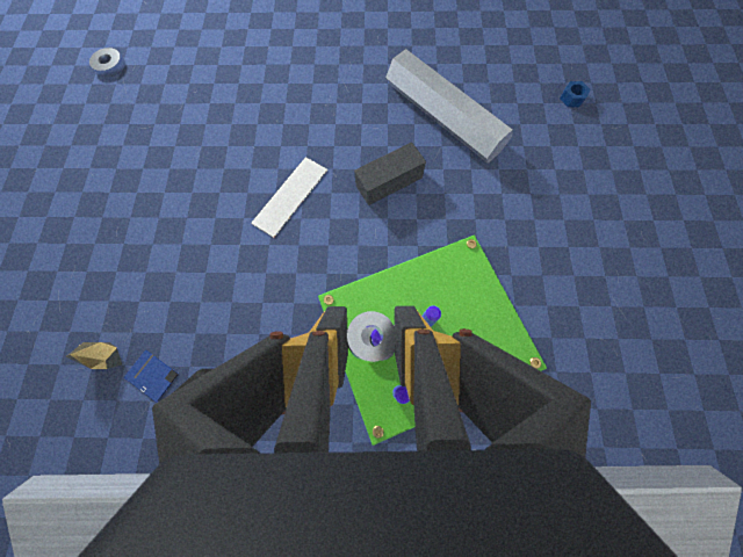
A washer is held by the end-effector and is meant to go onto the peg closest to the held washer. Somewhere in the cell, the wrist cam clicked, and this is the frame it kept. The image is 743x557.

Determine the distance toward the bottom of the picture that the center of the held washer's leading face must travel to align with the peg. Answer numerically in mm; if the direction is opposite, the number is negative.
-2.2
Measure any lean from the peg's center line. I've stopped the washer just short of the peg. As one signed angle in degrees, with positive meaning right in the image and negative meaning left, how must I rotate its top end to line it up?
-9°
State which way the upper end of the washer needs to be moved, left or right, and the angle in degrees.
Left, 9 degrees
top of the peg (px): (379, 335)
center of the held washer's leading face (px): (370, 337)
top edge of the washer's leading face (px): (370, 314)
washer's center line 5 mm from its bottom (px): (371, 336)
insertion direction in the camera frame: [0.02, 0.29, 0.96]
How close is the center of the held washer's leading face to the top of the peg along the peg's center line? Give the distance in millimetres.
Unclear when looking along the axis: probably 2 to 21 mm. A look from the side would help.
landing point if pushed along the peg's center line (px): (370, 339)
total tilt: 10°
